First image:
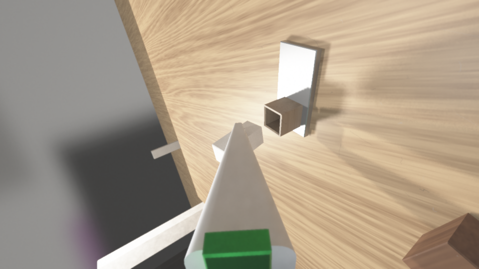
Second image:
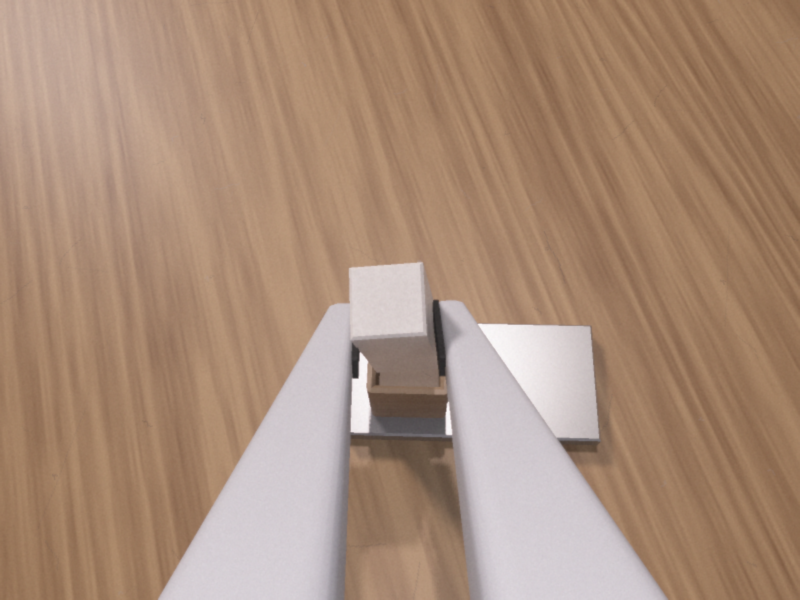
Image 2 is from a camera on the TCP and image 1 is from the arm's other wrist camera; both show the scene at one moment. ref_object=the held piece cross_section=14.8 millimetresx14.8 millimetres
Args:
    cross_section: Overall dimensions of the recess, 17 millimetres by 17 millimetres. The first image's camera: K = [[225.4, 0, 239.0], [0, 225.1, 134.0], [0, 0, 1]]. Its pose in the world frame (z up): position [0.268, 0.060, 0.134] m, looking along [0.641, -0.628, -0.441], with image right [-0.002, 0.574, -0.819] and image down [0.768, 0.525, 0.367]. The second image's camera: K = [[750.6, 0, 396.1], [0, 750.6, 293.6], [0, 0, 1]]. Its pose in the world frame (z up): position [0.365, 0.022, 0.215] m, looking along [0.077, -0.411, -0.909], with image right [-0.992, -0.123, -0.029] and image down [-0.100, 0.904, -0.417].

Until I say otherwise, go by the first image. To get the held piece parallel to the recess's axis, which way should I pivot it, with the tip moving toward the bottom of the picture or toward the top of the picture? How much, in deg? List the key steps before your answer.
Tip at [256, 131]
30 mm back along its center line: [226, 152]
If it were straight, that would be at [222, 146]
The difference has a component of 7.0 px toward the bottom of the picture
At about 1.43 px/mm, that's 7.0 / 1.43 = 4.9 mm
Its rear end leans asin(4.9 / 30) = 9° that way, so its tip points toward the top of the picture
So: down, 9°
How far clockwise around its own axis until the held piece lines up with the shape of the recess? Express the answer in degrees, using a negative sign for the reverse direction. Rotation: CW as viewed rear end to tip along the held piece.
3
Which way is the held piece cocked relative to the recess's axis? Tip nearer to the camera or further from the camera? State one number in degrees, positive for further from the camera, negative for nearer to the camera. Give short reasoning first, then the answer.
Tip at [256, 131]
30 mm back along its center line: [226, 152]
If it were straight, that would be at [222, 146]
The difference has a component of 0.8 px nearer to the camera
At about 0.52 px/mm, that's 0.8 / 0.52 = 1.5 mm
Its rear end leans asin(1.5 / 30) = 3° that way, so its tip points further from the camera
So: 3
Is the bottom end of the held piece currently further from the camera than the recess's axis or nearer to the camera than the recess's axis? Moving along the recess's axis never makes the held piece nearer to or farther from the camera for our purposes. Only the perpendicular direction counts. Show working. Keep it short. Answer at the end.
The first image: tip at [256, 131], recess at [271, 120]
The second image: tip at [406, 340], recess at [408, 354]
Let g be the gap along the axis, d the offset away from the first image's camera, and s the offset downward in the first image
s ≈ 2.3 mm
In the first image it looks 13.9 mm out along the axis: 0.82 g + 0.57 d = 13.9
In the second image it looks -0.3 mm across the axis (right is positive): -0.61 d - 0.8 s = -0.3
Solving: g = 18.7 mm, d = -2.5 mm
So: nearer
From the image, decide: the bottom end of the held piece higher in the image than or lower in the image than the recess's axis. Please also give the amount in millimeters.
lower, 2.3 mm
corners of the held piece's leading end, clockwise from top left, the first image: [248, 121], [261, 126], [263, 141], [250, 135]
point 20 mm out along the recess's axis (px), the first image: [252, 129]
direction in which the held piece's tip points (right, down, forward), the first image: [0.72, -0.50, 0.48]
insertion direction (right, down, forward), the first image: [0.82, -0.37, 0.44]
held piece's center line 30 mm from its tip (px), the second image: [390, 307]
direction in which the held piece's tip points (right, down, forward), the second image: [0.12, 0.28, 0.95]
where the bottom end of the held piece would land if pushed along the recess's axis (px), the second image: [407, 366]
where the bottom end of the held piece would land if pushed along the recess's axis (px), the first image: [274, 122]
